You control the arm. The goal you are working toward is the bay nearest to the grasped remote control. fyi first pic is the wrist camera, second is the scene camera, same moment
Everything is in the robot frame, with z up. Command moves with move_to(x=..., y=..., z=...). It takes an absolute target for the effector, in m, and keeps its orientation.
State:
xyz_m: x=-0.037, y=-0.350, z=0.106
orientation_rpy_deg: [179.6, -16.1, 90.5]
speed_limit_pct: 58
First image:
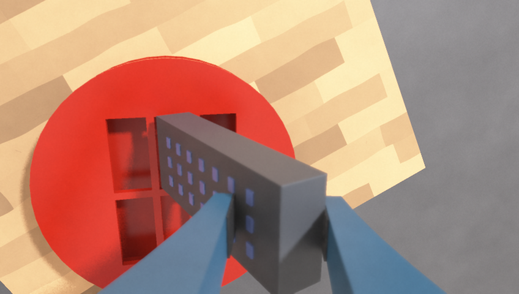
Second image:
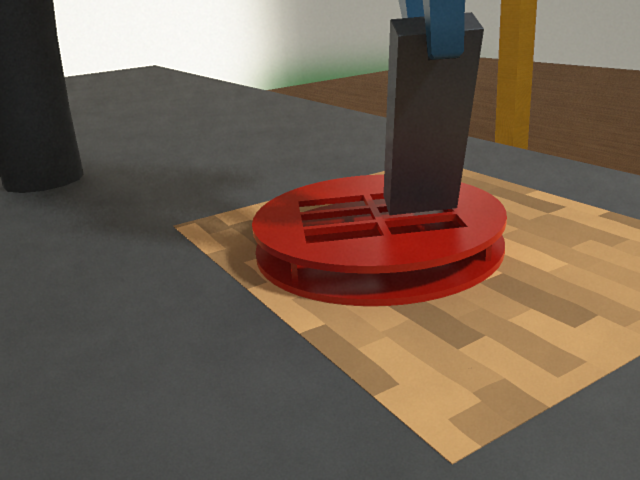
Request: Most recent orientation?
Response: [179.6, -16.1, 90.5]
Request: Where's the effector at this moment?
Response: x=-0.037, y=-0.350, z=0.106
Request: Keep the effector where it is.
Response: move_to(x=-0.037, y=-0.350, z=0.106)
